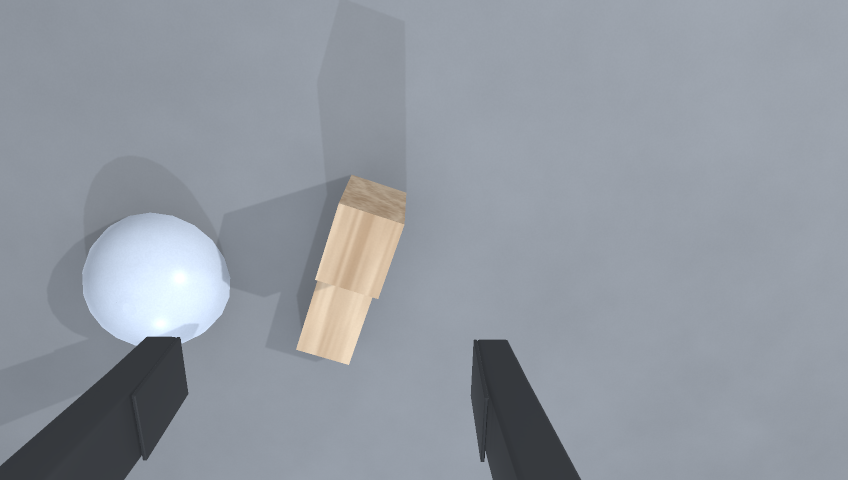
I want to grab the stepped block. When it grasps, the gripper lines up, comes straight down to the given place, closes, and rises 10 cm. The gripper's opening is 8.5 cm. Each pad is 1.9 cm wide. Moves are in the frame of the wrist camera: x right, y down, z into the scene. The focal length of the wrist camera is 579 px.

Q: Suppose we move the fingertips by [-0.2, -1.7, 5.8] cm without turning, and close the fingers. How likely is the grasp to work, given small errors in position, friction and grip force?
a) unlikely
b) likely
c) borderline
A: a

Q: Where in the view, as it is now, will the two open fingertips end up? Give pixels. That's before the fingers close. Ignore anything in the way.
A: [241, 291] and [456, 293]

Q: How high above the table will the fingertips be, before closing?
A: 5.6 cm
